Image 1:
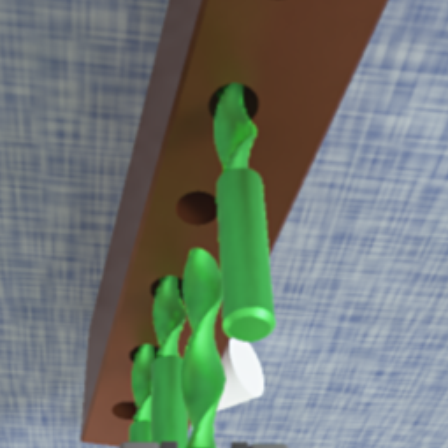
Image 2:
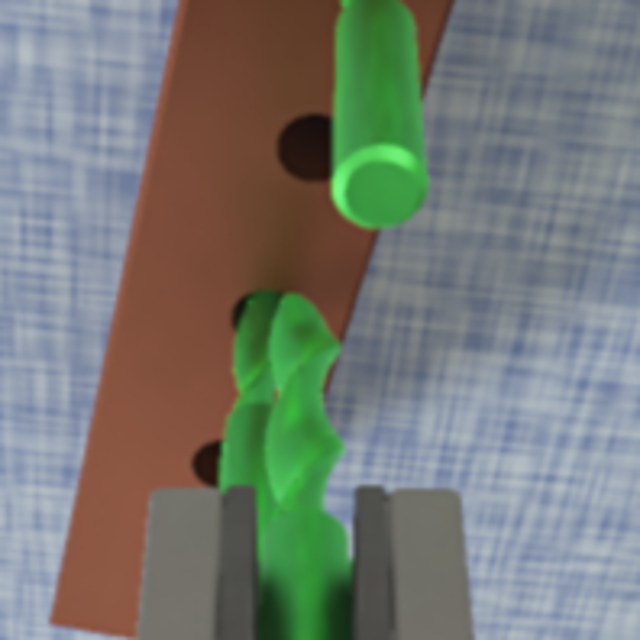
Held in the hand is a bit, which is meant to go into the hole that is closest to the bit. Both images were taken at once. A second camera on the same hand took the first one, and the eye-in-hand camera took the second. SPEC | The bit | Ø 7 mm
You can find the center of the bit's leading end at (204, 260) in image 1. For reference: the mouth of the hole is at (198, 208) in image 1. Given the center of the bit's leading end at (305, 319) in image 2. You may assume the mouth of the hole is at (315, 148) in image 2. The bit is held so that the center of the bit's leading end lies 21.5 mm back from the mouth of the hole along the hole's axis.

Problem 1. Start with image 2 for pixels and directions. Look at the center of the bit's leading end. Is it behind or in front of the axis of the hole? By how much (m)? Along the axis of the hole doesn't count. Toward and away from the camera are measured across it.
0.008 m behind

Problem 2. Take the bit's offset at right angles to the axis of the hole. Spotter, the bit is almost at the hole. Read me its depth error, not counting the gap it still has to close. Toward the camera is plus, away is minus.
-8 mm

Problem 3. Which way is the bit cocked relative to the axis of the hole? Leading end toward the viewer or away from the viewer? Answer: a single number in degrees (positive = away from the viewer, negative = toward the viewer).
6

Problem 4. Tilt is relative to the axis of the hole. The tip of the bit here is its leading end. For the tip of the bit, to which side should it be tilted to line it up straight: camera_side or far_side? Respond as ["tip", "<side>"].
["tip", "camera_side"]

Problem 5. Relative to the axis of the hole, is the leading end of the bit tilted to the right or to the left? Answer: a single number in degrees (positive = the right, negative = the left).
-1
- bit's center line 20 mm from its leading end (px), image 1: (203, 361)
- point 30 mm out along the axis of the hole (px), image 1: (201, 329)
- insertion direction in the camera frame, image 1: [-0.02, -0.80, 0.59]
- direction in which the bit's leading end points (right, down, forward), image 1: [0.00, -0.86, 0.51]
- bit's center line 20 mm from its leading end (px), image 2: (305, 428)
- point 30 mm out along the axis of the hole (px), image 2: (309, 302)
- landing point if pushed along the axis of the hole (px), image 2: (310, 210)
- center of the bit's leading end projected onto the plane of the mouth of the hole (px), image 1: (201, 175)

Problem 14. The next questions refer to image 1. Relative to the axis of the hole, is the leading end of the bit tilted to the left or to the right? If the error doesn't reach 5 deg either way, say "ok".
ok
